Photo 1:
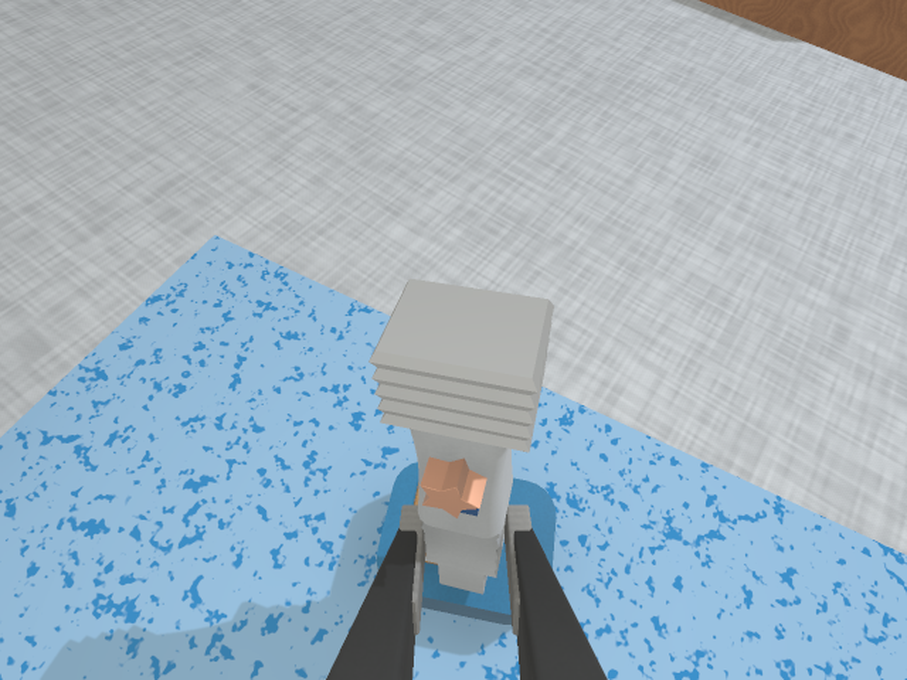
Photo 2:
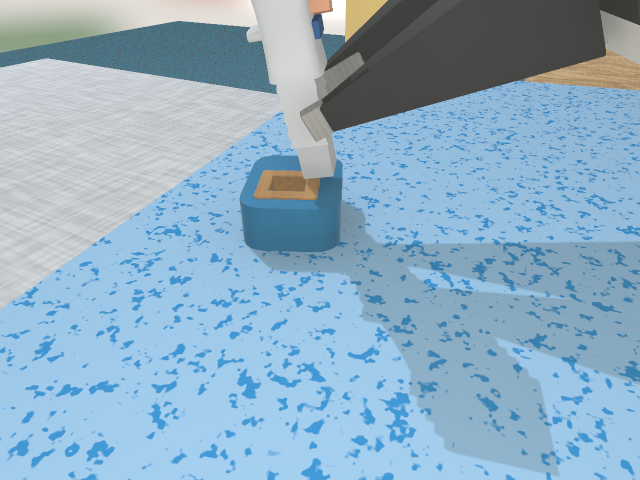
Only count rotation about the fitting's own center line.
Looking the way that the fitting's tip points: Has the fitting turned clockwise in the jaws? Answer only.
Yes
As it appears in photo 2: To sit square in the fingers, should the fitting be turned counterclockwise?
Yes
